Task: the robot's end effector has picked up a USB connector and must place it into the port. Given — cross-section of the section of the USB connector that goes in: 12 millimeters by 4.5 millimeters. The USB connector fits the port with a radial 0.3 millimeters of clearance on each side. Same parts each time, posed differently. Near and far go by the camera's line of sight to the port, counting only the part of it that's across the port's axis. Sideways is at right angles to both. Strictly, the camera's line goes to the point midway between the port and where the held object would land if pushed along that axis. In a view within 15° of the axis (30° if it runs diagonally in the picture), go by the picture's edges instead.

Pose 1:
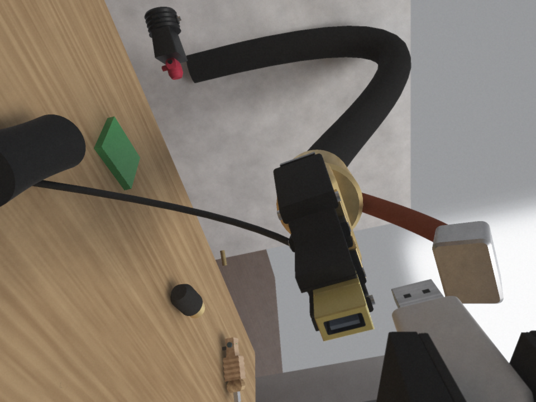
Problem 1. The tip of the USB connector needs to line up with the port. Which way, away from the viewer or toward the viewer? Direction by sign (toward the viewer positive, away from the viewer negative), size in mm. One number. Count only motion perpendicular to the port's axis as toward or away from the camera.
-5
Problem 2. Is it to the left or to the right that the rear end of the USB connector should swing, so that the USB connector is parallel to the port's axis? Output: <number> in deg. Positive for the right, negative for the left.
0
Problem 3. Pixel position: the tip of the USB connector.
(412, 289)
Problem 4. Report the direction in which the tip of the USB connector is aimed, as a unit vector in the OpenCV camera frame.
[0.11, -0.27, 0.96]

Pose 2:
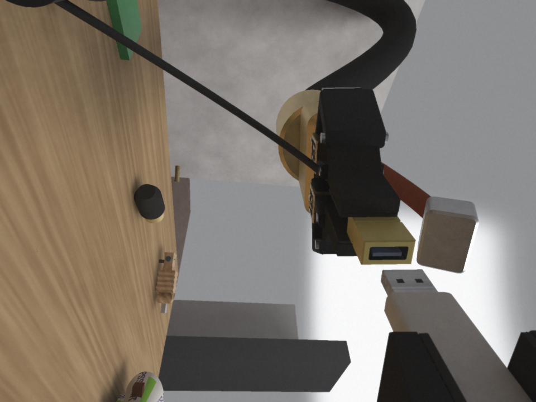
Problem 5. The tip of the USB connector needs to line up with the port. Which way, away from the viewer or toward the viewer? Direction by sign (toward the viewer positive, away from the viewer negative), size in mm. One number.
0
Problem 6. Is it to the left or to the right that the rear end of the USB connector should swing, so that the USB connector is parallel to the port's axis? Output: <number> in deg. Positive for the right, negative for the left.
0
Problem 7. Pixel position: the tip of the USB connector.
(401, 275)
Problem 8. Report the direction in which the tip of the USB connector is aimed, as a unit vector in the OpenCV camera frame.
[0.00, -0.41, 0.91]

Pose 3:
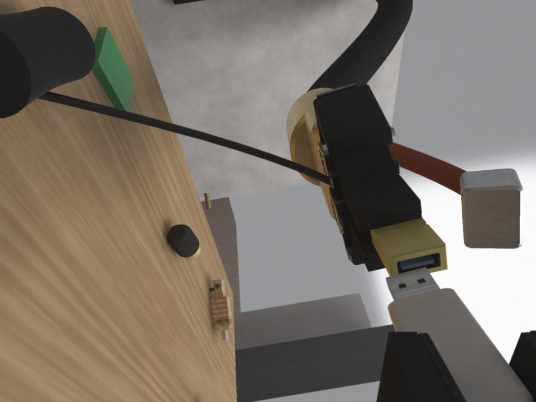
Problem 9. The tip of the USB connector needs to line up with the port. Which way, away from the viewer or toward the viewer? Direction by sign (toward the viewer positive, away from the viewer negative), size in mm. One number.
0
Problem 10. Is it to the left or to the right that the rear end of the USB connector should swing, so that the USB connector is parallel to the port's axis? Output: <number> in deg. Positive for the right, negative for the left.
1
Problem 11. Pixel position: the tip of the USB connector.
(406, 277)
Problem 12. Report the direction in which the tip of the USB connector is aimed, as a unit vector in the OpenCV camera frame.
[0.05, -0.39, 0.92]

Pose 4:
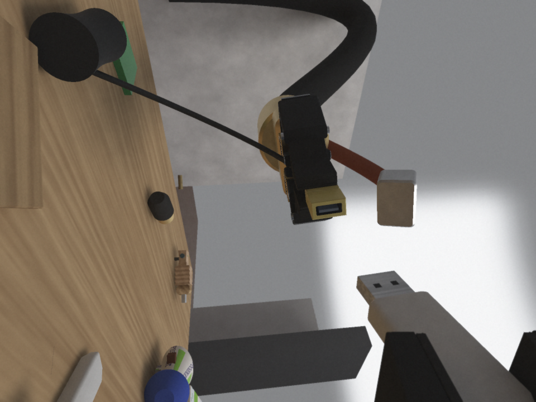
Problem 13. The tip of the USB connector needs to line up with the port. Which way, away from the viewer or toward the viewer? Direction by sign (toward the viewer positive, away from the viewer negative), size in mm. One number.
-8
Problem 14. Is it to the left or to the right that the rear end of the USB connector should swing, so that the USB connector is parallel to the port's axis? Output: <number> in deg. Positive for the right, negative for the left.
-9
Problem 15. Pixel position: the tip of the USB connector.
(375, 278)
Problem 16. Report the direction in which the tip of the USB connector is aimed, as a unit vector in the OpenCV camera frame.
[-0.21, -0.38, 0.90]

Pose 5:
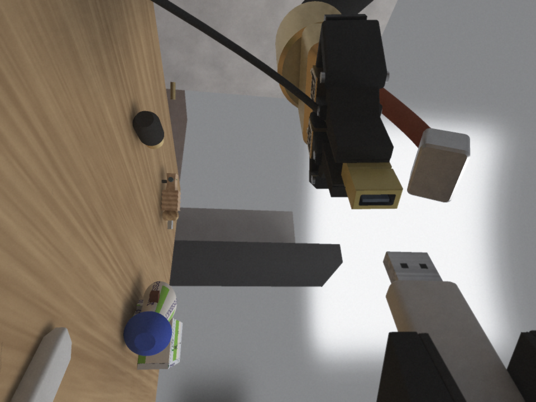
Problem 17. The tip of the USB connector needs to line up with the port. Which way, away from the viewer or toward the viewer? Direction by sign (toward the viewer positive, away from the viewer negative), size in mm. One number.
-3
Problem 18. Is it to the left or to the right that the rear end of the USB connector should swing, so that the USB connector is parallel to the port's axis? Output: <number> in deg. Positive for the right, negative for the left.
-2
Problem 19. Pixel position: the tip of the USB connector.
(404, 256)
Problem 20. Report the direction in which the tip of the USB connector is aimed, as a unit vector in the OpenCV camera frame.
[-0.01, -0.58, 0.81]

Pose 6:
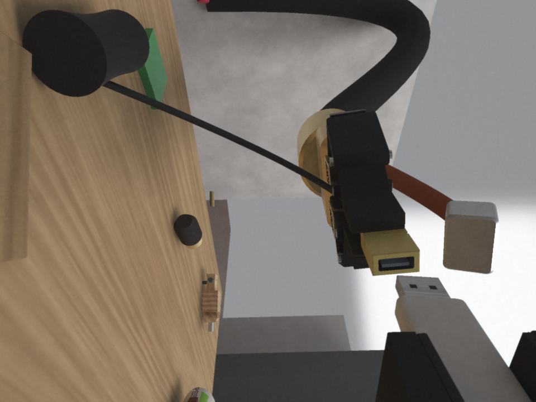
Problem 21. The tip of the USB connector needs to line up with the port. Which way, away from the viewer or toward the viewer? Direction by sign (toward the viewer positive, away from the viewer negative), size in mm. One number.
-7
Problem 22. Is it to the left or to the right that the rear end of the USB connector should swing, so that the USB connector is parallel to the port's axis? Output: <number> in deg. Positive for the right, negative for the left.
2
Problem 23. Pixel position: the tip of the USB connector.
(416, 282)
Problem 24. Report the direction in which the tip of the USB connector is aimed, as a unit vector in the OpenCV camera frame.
[0.13, -0.35, 0.93]
